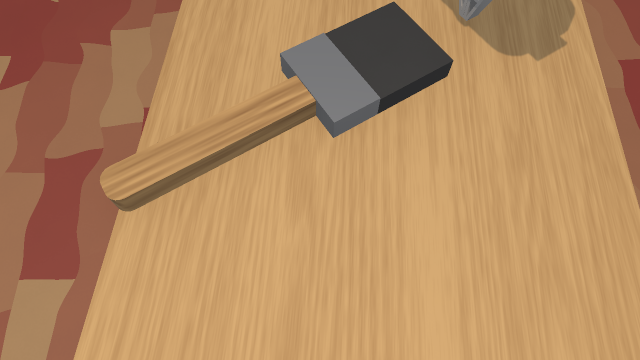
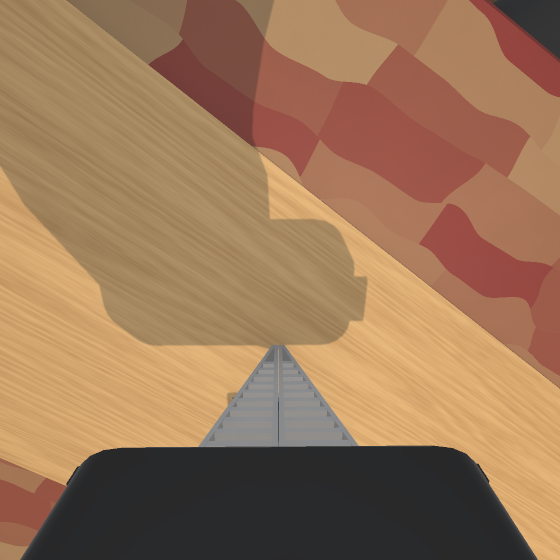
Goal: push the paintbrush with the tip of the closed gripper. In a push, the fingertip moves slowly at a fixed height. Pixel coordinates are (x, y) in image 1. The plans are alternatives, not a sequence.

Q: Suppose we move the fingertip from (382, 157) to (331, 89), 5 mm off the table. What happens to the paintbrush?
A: It slides, and turns counterclockwise by about 15° (seen from above).

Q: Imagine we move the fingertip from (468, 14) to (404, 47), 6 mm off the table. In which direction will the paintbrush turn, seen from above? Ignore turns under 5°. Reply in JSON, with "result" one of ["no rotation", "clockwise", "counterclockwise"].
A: {"result": "no rotation"}

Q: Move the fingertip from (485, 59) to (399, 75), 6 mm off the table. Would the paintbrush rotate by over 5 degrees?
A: No.

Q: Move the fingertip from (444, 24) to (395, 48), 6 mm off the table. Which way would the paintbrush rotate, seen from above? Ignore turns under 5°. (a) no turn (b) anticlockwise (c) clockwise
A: a

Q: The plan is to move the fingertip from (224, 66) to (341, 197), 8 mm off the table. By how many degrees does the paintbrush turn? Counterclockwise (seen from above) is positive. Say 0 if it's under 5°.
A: 47

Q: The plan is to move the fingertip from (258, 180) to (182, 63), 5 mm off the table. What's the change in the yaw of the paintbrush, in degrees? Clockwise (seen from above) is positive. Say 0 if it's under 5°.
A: 40

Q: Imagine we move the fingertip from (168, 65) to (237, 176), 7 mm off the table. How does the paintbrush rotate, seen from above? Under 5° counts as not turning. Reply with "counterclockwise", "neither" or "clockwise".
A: counterclockwise

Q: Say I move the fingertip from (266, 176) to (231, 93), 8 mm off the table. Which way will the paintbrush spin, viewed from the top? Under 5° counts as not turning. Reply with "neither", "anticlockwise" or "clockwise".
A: clockwise

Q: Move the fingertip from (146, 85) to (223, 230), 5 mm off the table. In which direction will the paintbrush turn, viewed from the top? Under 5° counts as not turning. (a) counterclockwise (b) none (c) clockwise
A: a

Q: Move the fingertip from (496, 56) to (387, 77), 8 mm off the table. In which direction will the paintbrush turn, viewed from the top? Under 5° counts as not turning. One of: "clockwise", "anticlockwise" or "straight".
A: straight
